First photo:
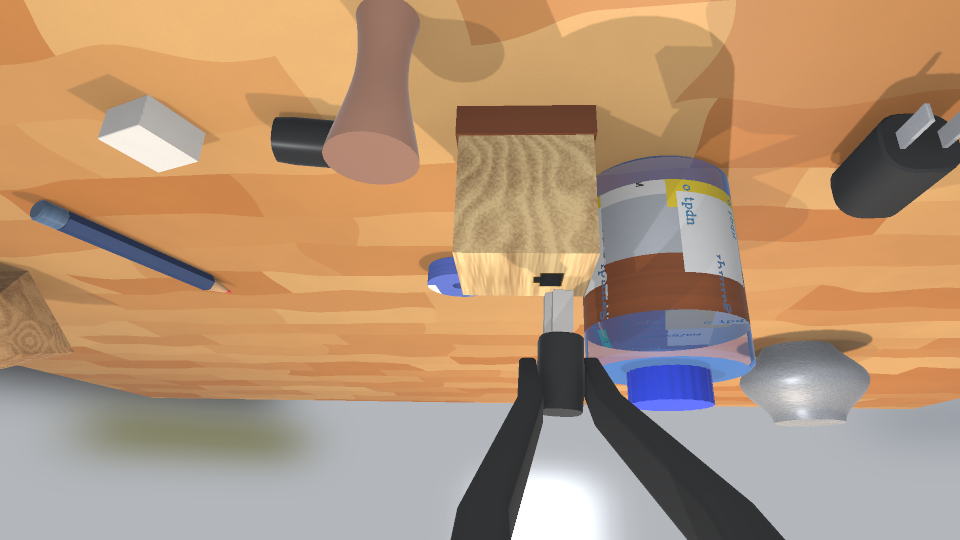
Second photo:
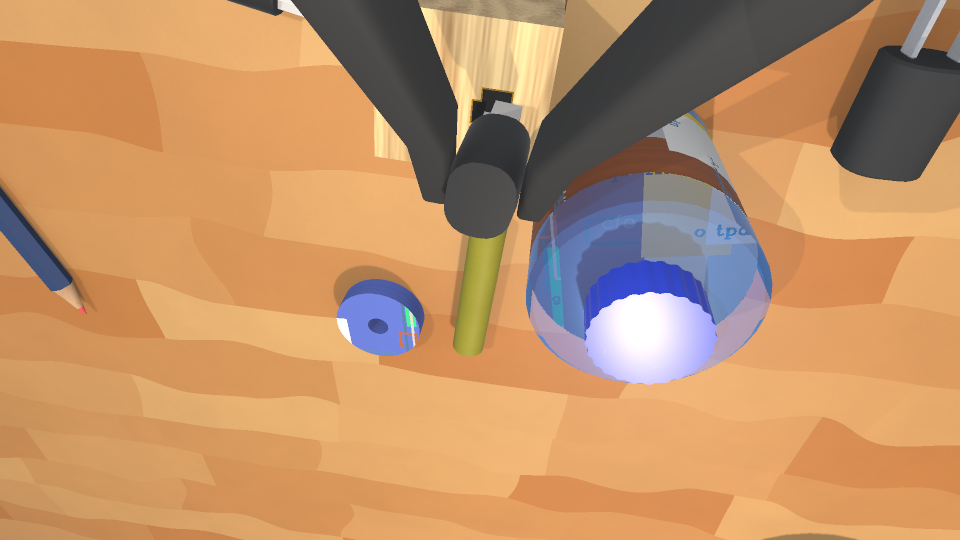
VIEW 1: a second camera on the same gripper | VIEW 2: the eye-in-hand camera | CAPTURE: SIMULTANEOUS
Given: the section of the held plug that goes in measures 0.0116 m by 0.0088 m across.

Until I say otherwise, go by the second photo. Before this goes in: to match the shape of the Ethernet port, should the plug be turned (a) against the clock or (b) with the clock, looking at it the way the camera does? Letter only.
a

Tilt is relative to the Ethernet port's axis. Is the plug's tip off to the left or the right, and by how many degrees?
The right, 2°

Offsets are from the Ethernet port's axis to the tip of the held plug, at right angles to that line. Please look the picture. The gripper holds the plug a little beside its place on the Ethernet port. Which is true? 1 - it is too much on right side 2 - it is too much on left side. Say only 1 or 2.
1

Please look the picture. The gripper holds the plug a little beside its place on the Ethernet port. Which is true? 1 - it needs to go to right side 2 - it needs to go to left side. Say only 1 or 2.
2
